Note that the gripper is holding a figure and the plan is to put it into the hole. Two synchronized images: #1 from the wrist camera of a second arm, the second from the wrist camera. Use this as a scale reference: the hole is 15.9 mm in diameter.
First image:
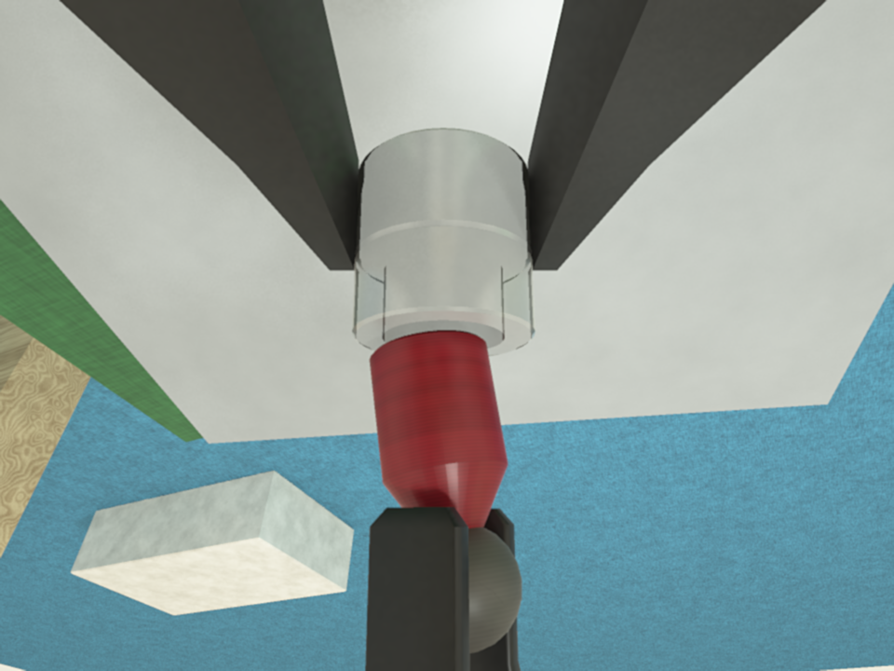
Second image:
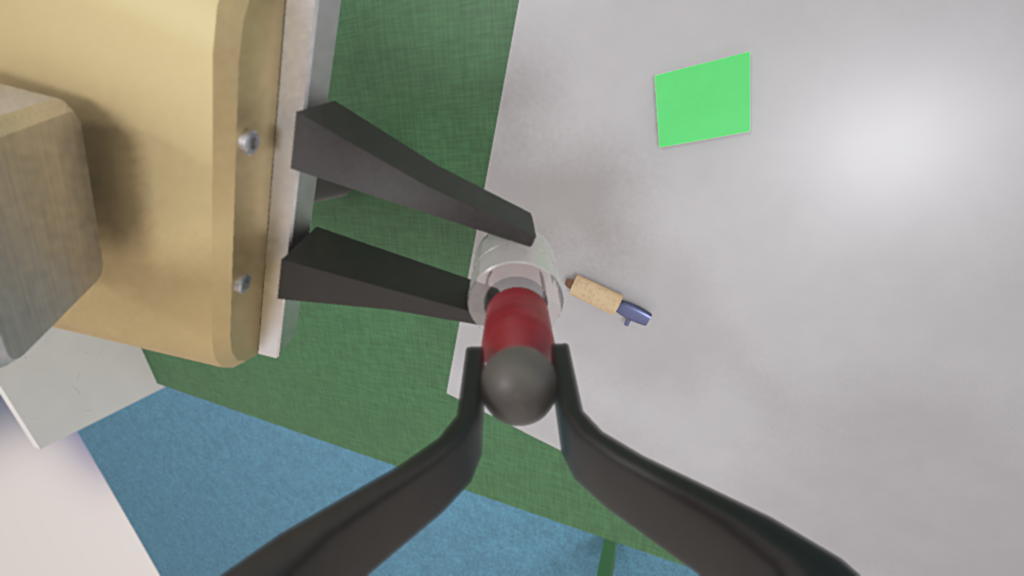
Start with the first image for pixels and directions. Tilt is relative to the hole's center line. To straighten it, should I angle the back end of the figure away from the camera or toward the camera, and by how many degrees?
Away from the camera, 4.5 degrees
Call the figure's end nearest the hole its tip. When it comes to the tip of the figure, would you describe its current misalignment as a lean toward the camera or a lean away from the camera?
Away
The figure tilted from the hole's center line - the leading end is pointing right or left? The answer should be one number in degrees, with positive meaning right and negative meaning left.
-8.2
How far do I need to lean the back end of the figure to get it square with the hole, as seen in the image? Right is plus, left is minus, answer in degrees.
-8.2°
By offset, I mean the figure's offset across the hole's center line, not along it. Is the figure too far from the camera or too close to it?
Too far from the camera, by 1 mm.
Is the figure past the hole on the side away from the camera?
Yes
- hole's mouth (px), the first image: [443, 338]
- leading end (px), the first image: [427, 351]
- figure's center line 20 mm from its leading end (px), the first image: [450, 506]
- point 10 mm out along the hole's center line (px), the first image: [443, 415]
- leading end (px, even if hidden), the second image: [517, 315]
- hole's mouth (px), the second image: [515, 304]
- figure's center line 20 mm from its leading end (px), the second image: [518, 358]
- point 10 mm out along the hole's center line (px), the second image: [516, 328]
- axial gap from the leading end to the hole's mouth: 1 mm
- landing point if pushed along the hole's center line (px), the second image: [517, 312]
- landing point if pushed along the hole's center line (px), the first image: [427, 341]
